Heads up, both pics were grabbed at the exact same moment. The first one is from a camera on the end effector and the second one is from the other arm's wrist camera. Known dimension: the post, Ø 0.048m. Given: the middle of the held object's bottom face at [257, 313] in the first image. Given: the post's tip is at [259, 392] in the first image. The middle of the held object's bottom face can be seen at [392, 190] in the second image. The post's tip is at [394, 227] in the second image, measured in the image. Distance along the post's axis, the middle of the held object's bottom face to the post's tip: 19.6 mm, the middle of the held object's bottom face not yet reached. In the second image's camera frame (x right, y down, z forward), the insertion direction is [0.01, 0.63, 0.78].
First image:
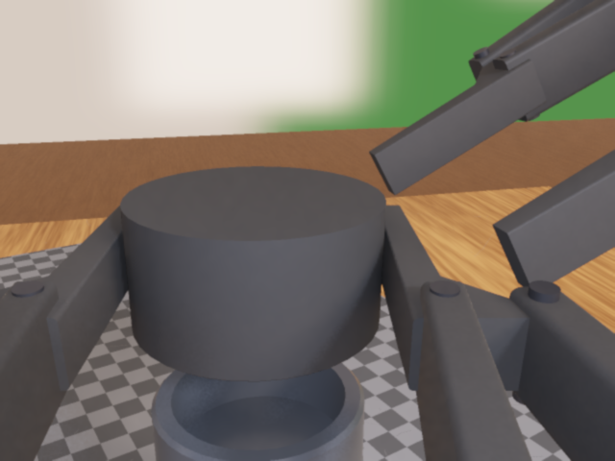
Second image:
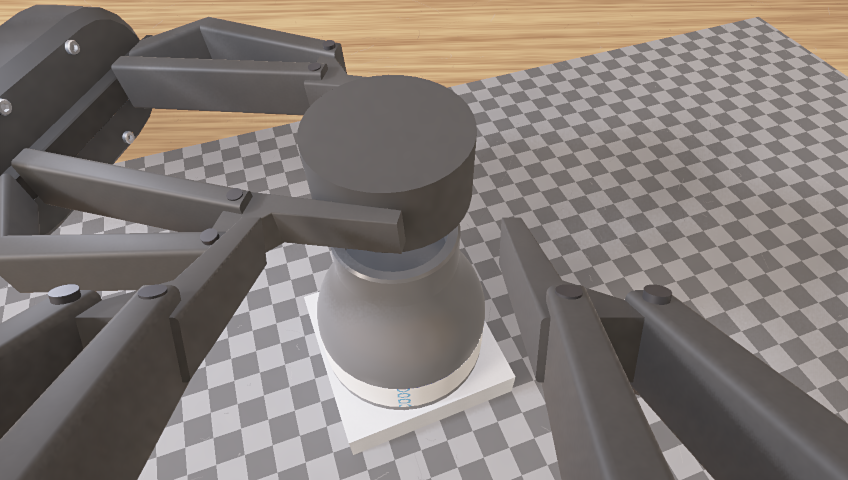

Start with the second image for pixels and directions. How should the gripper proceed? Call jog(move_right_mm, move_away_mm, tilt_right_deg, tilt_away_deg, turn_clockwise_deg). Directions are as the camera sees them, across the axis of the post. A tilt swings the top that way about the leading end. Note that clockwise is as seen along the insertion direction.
jog(-0.5, 0.3, 0, 1, 0)
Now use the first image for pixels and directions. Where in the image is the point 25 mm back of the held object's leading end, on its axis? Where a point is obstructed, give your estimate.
[255, 203]
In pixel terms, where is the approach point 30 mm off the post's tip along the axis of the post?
[255, 270]
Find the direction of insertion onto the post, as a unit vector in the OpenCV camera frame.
[0.00, 0.94, 0.33]
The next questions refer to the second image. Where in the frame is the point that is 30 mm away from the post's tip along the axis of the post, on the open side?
[389, 166]
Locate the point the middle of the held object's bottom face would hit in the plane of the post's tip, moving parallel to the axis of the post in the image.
[395, 228]
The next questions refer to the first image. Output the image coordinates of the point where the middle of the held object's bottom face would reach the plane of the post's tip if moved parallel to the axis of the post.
[260, 390]
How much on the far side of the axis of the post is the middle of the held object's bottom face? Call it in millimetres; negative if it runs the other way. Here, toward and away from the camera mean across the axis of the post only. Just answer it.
0.5
